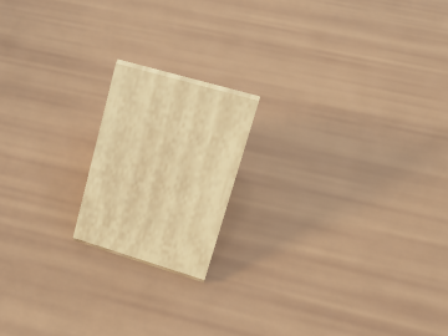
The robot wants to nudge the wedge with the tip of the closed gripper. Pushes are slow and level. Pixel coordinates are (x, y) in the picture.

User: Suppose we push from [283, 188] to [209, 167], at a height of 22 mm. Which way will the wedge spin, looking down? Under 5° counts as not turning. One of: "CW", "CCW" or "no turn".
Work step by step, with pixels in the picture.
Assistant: In the picture, it goes mostly left.
The center of mass is at [166, 165]. Projected to the push's height, it's at [167, 156].
The push's line passes through the center of mass.
Pushing left, through the center of mass, slides it with almost no turn.
Answer: no turn
